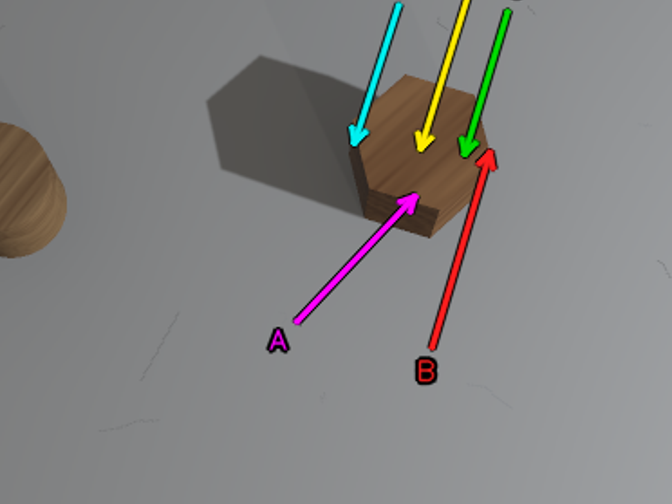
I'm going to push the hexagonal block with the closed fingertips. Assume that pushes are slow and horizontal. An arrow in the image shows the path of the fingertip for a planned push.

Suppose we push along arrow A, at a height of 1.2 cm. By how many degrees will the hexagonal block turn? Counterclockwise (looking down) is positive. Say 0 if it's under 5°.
16
